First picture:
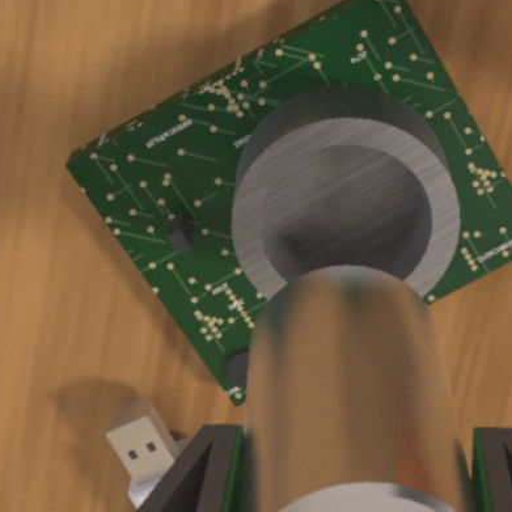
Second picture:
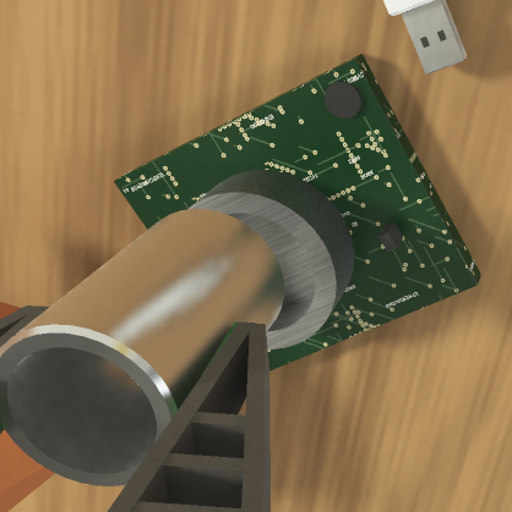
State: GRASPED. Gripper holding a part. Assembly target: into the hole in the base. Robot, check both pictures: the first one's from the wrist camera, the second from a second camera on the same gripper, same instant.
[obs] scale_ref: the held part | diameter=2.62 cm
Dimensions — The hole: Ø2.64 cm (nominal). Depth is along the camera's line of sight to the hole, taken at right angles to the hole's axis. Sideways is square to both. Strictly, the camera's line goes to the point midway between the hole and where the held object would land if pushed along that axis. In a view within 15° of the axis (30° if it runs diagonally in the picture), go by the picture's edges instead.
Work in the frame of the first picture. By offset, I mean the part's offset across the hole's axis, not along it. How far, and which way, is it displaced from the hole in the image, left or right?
1.7 mm left
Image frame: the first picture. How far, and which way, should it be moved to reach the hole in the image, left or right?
1.7 mm right
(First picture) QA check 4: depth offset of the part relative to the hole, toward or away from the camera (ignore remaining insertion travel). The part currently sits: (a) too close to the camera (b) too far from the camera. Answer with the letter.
b
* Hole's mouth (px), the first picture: (346, 225)
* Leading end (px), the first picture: (344, 351)
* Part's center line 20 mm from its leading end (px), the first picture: (351, 440)
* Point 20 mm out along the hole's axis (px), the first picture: (352, 289)
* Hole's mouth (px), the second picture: (251, 274)
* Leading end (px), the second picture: (212, 278)
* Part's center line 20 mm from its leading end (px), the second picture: (164, 328)
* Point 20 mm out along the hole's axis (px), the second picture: (214, 317)
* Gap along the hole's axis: 21.4 mm
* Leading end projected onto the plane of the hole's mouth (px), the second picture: (253, 235)
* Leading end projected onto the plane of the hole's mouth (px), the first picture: (339, 276)
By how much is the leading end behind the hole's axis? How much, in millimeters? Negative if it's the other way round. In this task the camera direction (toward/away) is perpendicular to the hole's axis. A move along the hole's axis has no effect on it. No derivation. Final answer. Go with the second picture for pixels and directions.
-7.3
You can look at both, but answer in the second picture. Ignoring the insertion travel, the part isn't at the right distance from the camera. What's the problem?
It's too close to the camera.
